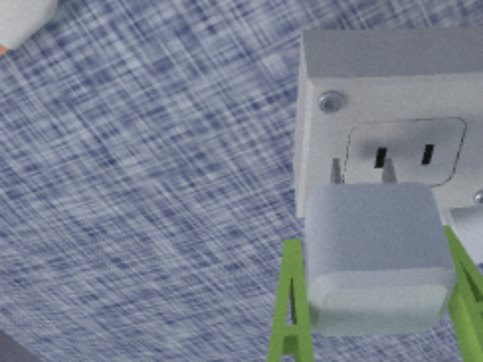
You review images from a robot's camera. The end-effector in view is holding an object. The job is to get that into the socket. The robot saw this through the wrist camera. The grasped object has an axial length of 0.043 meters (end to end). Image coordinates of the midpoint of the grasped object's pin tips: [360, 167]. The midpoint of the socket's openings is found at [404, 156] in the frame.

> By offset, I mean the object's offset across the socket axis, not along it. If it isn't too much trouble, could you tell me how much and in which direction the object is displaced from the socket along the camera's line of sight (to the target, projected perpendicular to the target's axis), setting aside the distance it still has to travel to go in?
7.8 mm toward the camera
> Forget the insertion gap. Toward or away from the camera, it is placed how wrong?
Too much toward the camera
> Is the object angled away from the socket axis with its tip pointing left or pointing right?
right
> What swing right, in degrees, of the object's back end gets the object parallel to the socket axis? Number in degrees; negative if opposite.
2
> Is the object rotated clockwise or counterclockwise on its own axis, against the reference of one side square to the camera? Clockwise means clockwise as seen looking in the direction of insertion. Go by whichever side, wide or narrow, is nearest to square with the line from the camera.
clockwise
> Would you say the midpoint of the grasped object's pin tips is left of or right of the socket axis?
left
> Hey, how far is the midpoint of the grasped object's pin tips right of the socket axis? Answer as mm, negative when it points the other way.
-11.2
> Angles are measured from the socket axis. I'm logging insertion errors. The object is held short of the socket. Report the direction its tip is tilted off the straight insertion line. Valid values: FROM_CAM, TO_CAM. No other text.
FROM_CAM
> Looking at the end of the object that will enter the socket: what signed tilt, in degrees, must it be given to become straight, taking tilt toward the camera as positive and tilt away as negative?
2°
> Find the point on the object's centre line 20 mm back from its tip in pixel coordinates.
[369, 225]
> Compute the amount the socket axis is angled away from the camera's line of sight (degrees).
44
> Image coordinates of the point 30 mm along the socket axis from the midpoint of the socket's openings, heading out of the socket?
[430, 242]
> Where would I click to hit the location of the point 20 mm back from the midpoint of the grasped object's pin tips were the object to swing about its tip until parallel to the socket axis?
[373, 227]
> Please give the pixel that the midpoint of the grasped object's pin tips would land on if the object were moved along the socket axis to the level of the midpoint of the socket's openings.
[356, 147]
